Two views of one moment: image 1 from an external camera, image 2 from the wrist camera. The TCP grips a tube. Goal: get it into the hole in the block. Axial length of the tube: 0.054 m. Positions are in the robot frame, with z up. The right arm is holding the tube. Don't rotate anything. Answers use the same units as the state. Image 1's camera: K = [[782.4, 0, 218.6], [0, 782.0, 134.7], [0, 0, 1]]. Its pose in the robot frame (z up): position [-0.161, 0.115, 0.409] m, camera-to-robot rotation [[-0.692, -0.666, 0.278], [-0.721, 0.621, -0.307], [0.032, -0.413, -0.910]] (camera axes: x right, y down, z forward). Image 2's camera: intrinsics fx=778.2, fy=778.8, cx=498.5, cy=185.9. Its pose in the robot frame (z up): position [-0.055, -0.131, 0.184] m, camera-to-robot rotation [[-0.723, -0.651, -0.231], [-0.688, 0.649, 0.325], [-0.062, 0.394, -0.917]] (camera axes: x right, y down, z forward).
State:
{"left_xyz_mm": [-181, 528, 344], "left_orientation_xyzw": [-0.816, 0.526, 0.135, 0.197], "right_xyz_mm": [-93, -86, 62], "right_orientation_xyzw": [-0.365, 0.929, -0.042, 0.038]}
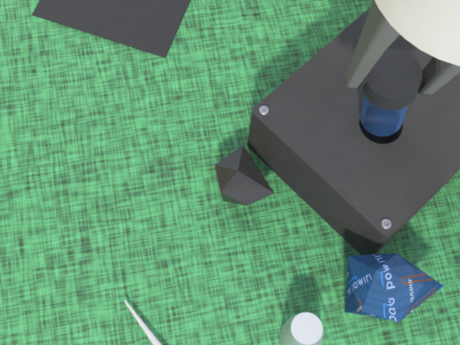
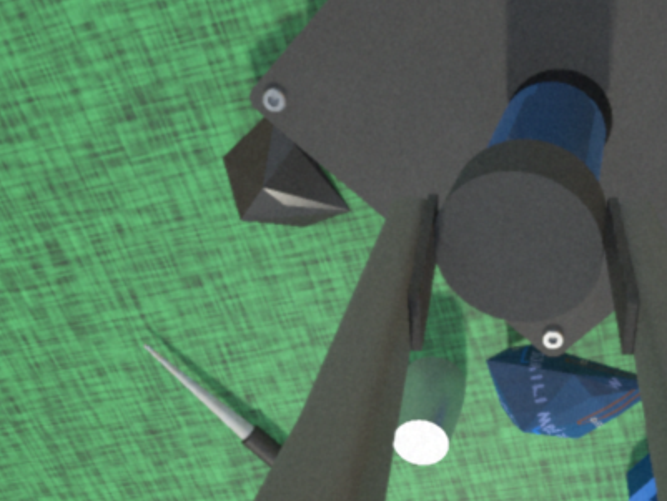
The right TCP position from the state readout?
[-93, -86, 62]
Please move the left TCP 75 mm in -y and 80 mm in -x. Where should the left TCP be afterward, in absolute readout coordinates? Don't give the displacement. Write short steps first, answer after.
Now at [-181, 528, 344]
Move by [-80, -75, 0]
x: -181 - 80 = -261
y: 528 - 75 = 453
z: 344 + 0 = 344
Answer: [-261, 453, 344]
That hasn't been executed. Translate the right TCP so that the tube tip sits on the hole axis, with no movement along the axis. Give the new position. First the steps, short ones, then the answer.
Now at [-93, -86, 62]
Move by [-1, -1, 0]
x: -93 - 1 = -94
y: -86 - 1 = -87
z: 62 + 0 = 62
Answer: [-94, -87, 62]
